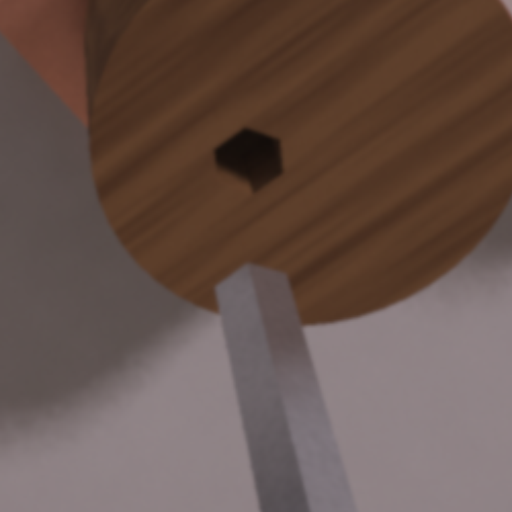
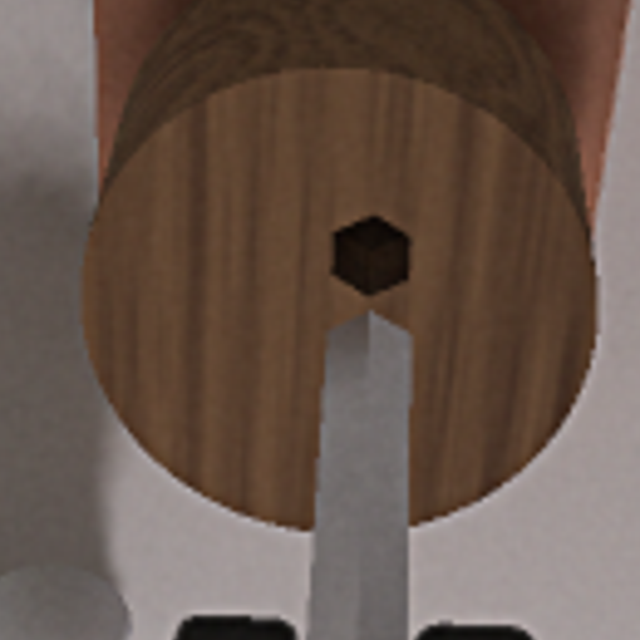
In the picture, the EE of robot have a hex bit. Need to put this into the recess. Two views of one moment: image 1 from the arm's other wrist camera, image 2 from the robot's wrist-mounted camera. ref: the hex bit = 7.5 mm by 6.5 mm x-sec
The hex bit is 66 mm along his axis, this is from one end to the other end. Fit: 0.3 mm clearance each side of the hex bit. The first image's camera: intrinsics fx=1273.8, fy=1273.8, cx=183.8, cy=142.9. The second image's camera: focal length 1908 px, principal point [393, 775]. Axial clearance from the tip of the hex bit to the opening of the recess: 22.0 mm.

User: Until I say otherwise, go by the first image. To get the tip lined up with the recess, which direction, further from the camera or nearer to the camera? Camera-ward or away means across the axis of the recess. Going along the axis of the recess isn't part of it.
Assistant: Nearer
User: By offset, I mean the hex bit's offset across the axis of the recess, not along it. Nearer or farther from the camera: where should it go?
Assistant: nearer
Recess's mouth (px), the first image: [248, 161]
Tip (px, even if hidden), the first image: [252, 294]
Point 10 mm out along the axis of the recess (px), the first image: [262, 208]
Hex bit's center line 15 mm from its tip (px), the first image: [278, 397]
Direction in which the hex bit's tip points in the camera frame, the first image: [-0.09, -0.45, 0.89]
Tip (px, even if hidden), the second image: [368, 350]
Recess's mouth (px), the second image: [371, 256]
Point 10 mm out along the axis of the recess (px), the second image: [369, 312]
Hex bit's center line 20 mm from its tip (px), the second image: [362, 494]
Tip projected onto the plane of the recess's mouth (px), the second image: [373, 221]
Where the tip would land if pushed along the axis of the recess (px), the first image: [224, 179]
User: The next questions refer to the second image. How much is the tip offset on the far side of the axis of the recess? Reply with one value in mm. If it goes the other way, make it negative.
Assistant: -3.3
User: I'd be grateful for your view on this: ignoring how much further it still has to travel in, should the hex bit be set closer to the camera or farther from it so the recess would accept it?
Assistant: farther
